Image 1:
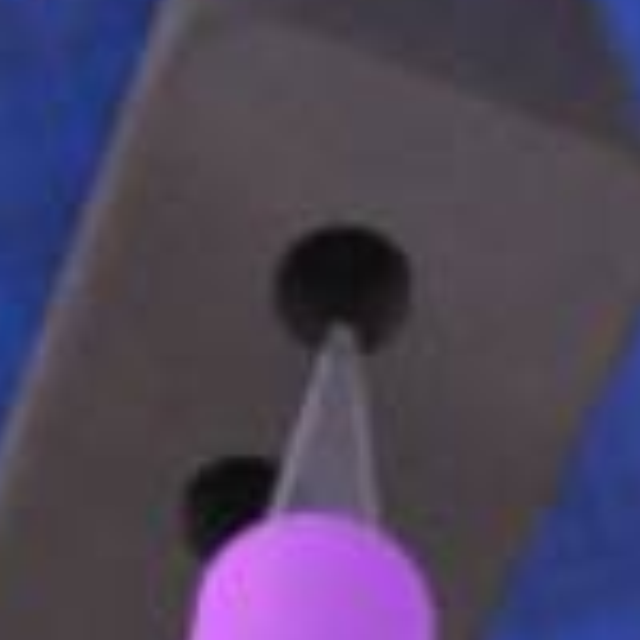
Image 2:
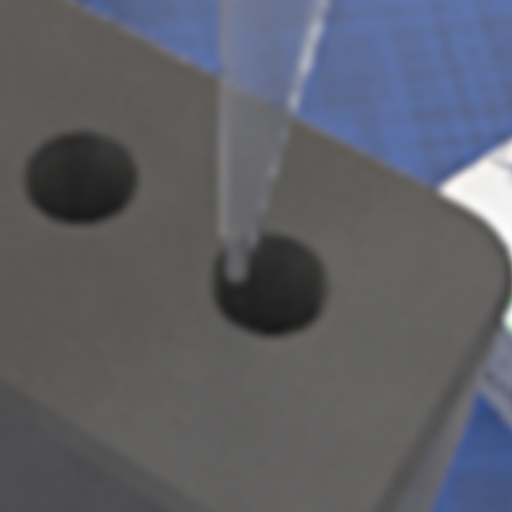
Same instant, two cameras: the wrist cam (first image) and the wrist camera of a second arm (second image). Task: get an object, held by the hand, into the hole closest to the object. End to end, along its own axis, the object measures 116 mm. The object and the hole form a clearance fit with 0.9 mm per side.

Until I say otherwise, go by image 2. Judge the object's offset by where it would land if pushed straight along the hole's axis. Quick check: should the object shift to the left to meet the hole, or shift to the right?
It should shift to the right.
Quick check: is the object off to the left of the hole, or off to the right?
It's off to the left.
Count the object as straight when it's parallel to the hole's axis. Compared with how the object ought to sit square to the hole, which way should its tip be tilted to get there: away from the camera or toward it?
Away from the camera
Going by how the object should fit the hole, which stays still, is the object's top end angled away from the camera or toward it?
The top end is angled 2 degrees away from the camera.
